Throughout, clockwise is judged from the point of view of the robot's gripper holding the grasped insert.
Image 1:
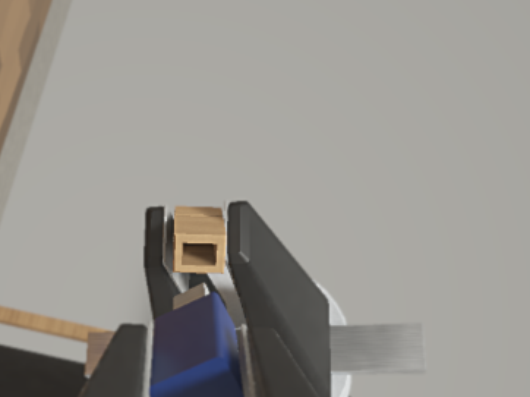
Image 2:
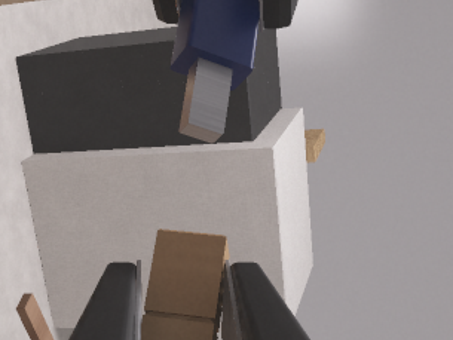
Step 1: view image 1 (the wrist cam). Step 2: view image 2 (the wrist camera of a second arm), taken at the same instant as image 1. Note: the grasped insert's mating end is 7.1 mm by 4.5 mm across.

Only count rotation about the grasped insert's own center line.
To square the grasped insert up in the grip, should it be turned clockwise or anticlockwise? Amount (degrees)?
29 deg clockwise

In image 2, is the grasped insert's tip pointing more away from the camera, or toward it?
toward
